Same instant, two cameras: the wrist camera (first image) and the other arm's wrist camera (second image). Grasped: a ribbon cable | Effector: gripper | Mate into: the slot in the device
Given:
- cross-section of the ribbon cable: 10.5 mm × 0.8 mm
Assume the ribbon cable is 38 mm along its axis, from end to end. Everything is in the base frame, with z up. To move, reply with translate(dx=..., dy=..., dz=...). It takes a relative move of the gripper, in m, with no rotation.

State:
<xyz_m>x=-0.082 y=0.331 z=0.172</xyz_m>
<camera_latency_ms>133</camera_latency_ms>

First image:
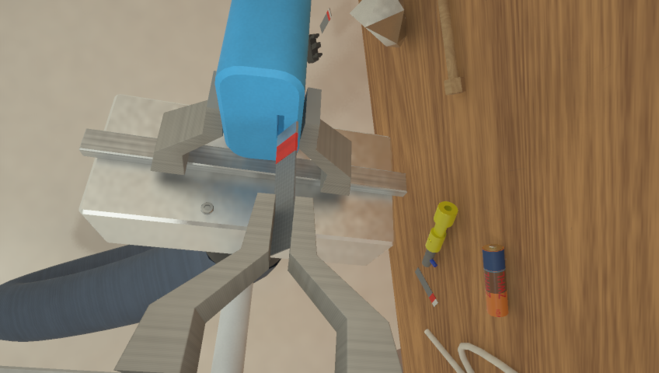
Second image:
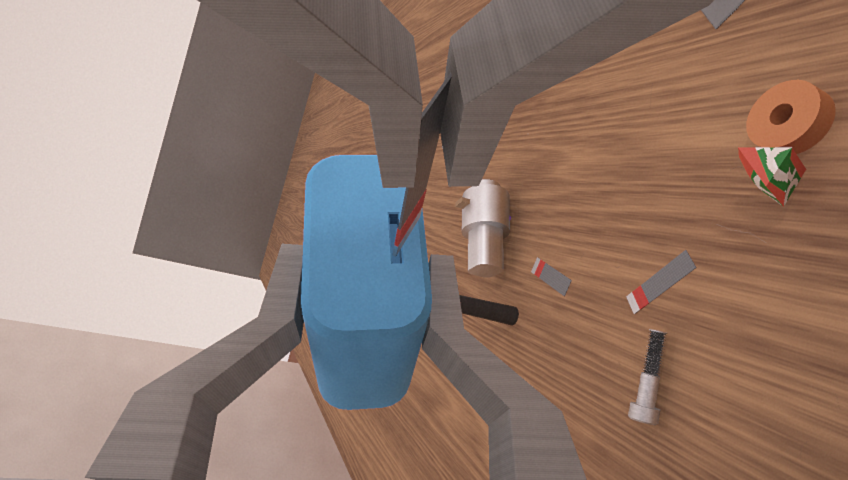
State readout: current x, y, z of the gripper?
x=-0.082 y=0.331 z=0.172
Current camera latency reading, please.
133 ms
